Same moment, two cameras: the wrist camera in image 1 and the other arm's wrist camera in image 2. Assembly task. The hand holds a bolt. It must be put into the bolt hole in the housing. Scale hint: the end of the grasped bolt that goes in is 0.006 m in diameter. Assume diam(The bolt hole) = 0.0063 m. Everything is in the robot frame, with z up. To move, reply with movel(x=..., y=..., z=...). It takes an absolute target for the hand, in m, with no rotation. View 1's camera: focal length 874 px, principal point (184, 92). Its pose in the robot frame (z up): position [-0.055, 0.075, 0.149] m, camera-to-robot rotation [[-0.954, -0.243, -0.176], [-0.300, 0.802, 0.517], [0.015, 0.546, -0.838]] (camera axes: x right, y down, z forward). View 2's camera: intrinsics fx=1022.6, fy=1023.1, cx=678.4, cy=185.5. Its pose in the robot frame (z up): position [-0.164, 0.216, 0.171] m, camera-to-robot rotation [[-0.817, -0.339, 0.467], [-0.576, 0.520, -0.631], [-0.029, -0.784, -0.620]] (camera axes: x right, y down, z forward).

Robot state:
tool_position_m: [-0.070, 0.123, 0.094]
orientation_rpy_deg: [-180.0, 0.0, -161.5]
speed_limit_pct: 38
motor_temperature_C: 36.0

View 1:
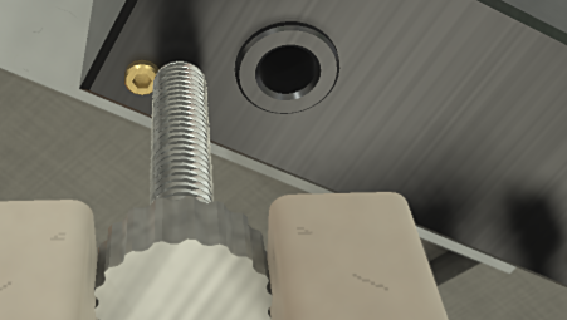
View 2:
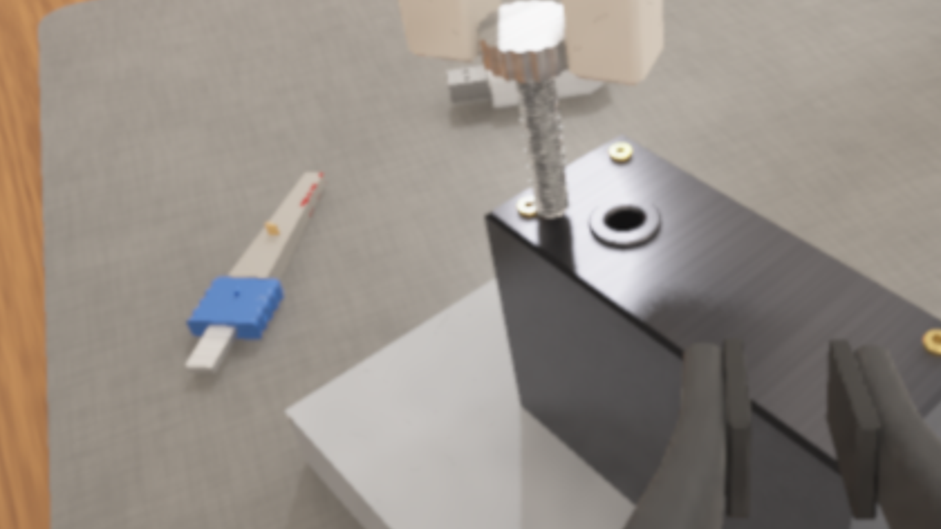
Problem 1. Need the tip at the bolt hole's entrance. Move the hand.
movel(x=-0.081, y=0.119, z=0.094)
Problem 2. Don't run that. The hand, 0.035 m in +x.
movel(x=-0.035, y=0.123, z=0.094)
